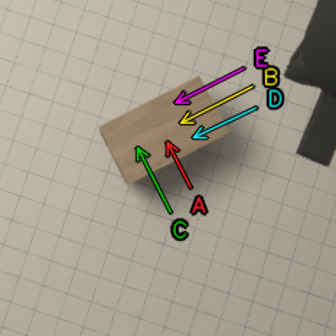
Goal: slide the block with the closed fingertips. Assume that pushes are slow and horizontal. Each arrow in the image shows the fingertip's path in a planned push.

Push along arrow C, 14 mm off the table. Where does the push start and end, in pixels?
From (170, 212) to (137, 148)

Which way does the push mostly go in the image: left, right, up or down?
up

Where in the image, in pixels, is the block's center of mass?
(160, 132)

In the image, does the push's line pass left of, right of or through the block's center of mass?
Left of it

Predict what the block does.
It slides, and turns clockwise by about 35° (seen from above).
